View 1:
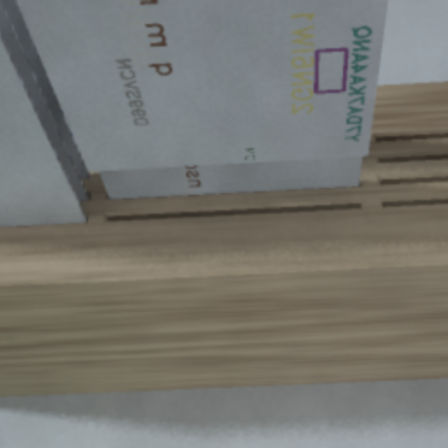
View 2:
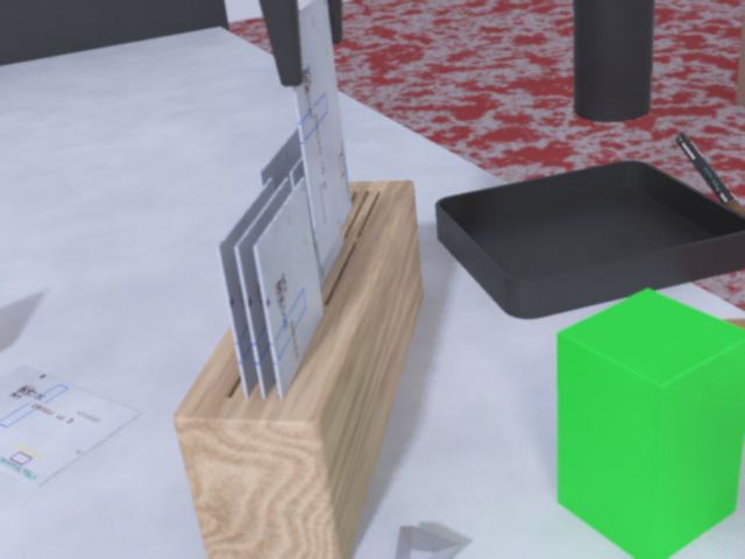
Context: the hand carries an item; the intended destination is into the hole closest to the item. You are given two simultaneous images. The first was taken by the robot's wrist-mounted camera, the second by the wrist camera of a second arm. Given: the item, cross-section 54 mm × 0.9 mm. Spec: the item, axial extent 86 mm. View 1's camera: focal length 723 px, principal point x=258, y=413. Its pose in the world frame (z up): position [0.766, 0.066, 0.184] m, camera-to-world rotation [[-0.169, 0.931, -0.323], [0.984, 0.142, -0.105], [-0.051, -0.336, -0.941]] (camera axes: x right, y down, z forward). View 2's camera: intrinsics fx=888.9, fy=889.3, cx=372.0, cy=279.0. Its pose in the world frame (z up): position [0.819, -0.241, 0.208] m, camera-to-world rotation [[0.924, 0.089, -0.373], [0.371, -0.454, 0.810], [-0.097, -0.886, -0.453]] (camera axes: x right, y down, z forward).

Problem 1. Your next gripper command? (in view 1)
It's lined up and straight, so guide it straight in.
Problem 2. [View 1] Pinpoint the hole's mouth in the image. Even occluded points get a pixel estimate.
x=233, y=210
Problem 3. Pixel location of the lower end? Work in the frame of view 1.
x=227, y=162
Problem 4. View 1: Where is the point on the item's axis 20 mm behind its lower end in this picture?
x=215, y=83
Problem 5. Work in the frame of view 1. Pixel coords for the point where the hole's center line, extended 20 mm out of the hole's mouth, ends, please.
x=224, y=146
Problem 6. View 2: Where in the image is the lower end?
x=336, y=235
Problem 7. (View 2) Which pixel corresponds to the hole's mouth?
x=341, y=271
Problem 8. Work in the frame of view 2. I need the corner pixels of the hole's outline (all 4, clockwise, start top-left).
x=353, y=242, x=356, y=242, x=327, y=303, x=323, y=303
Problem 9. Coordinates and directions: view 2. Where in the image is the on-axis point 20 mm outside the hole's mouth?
x=335, y=224
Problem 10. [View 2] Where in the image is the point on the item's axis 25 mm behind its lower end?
x=328, y=174
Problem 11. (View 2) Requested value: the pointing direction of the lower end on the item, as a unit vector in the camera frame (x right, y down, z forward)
[0.10, 0.89, 0.45]
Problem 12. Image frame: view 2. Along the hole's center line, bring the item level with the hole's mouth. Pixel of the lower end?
x=341, y=271
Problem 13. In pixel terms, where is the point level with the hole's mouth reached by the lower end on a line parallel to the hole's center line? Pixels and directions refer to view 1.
x=233, y=210
